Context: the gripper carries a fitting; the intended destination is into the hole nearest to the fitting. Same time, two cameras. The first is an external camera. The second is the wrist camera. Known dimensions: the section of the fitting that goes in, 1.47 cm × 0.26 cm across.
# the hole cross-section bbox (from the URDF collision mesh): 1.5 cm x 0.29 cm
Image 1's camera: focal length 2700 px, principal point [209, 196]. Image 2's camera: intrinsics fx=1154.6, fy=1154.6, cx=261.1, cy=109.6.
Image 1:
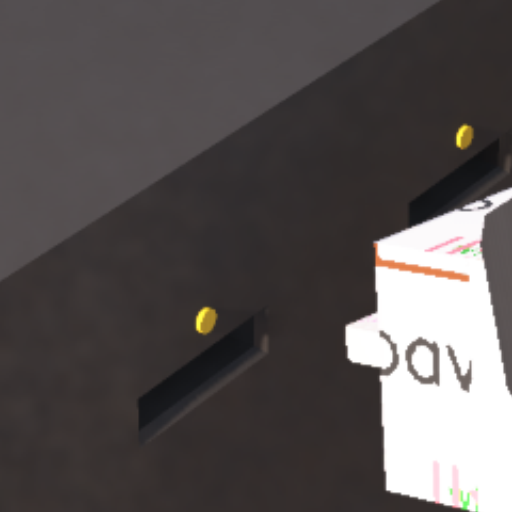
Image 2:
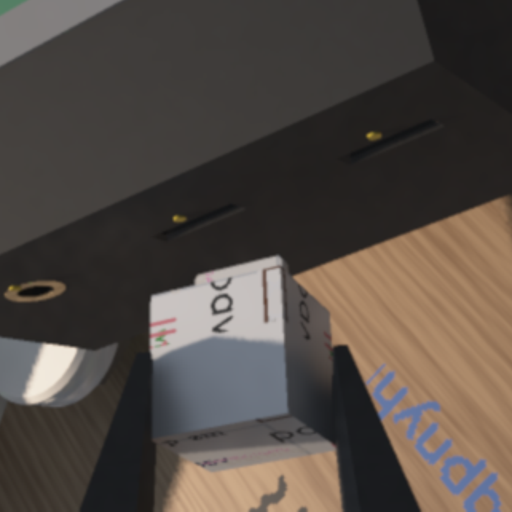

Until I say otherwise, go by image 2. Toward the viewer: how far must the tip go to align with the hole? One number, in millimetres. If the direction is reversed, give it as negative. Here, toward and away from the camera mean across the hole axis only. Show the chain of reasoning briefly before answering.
Image 2: tip at [241, 268], hole at [197, 223]
Image 1: tip at [403, 317], hole at [205, 375]
Let g be the gap along the axis, d the offset away from image 2's camera, and s the offset to the right in image 2
s ≈ 5.5 mm
In image 2 it looks 8.1 mm out along the axis: 0.94 g + 0.34 d - 0.01 s = 8.1
In image 1 it looks -9.8 mm across the axis (down is positive): 0.99 d - 0.13 s = -9.8
Solving: g = 12.0 mm, d = -9.2 mm
Answer: -9.2
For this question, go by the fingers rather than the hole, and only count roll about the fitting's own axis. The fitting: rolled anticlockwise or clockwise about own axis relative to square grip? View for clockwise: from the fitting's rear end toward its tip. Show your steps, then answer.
Across its tip, its midline runs from [201, 278] to [282, 258]
Square in the fingers, that would run from [196, 270] to [286, 267]
So it's rolled about 25° anticlockwise
Answer: anticlockwise
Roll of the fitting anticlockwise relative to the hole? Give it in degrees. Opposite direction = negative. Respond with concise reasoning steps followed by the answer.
Across its tip, its midline runs from [201, 278] to [282, 258]
Matched to the hole, that would run from [205, 280] to [278, 256]
So it's rolled about 10° clockwise
Answer: -10
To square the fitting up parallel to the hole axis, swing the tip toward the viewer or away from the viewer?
toward
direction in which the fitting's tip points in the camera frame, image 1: [-0.75, -0.12, 0.65]
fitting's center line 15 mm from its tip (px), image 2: [244, 361]
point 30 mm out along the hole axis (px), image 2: [229, 403]
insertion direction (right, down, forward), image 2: [-0.19, -0.89, 0.42]
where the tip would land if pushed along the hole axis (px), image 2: [227, 197]
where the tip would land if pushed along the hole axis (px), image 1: [277, 270]
